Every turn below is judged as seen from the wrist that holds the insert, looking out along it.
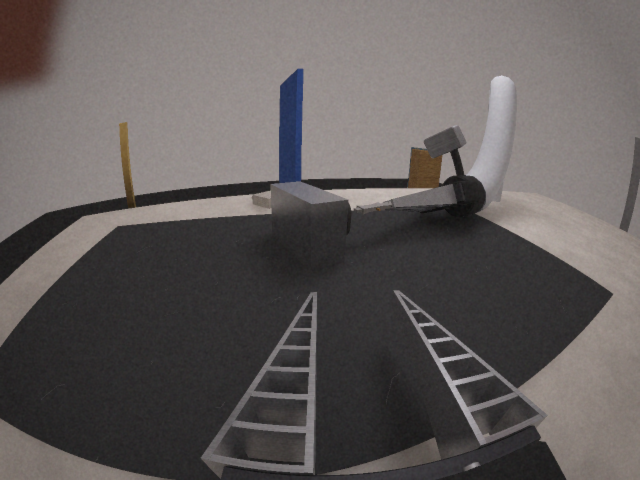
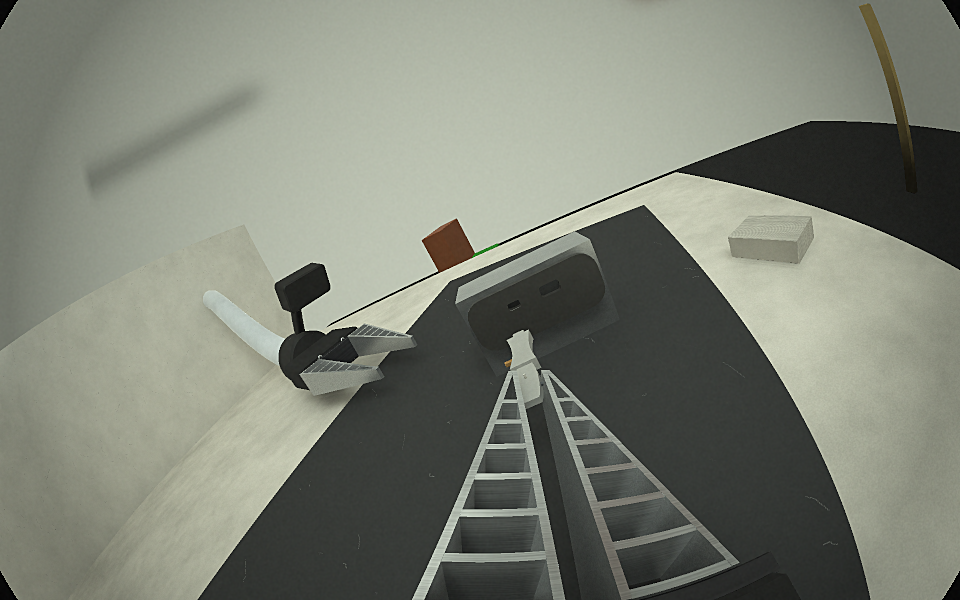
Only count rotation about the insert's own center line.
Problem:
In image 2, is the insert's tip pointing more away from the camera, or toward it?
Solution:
Away
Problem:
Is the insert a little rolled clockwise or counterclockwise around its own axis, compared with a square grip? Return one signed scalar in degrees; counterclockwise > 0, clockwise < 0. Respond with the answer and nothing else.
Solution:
28
